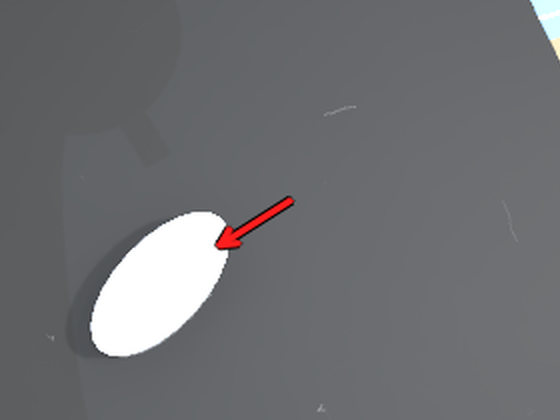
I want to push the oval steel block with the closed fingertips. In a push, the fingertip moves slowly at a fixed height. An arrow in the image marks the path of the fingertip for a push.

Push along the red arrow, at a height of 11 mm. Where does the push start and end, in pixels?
From (289, 200) to (220, 245)

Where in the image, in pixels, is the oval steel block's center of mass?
(161, 285)

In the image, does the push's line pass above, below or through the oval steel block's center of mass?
Through it

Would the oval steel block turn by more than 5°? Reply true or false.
false
